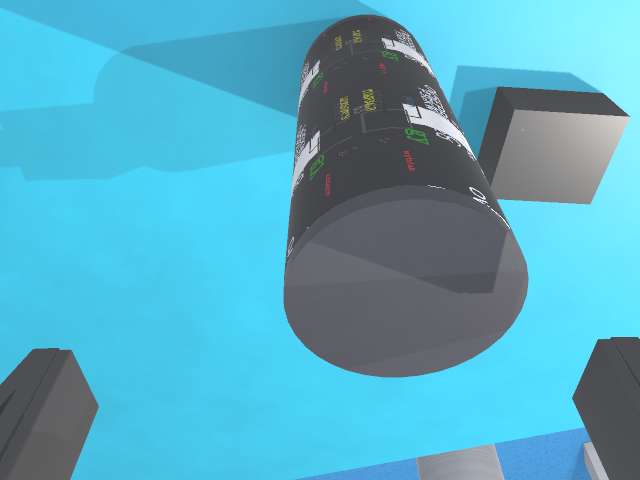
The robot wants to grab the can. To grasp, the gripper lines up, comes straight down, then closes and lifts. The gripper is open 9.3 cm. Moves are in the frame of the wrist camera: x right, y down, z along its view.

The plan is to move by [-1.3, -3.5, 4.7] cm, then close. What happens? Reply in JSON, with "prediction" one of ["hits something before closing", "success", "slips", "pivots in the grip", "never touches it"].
{"prediction": "hits something before closing"}
